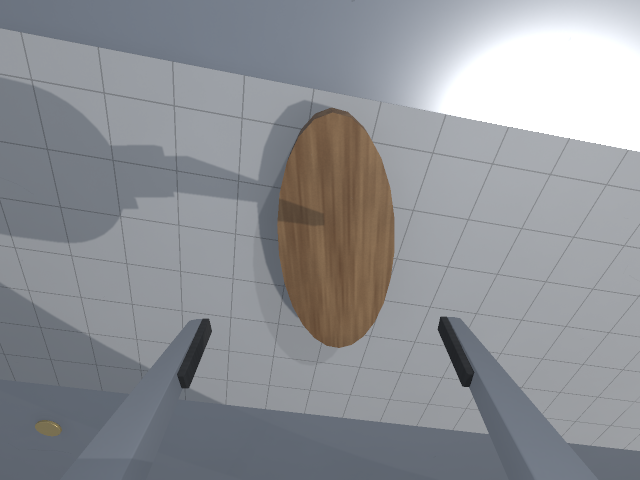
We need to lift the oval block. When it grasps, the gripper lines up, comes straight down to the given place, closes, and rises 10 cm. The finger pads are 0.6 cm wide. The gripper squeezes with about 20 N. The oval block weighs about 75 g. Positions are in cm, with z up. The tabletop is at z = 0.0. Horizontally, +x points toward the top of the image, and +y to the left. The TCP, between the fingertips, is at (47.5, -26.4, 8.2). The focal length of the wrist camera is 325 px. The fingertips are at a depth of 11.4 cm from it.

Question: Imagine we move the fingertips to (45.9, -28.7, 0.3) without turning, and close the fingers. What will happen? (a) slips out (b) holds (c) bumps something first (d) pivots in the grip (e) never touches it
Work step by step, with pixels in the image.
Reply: Open fingertips: (294, 249) and (430, 247)
Their height above the table: 0.3 cm
Way in: a finger hits the oval block at (291, 258).
Answer: c

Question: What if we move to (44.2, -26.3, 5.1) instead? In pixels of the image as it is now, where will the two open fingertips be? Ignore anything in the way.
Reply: (240, 330) and (405, 328)

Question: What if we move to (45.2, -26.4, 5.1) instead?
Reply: (238, 314) and (409, 313)
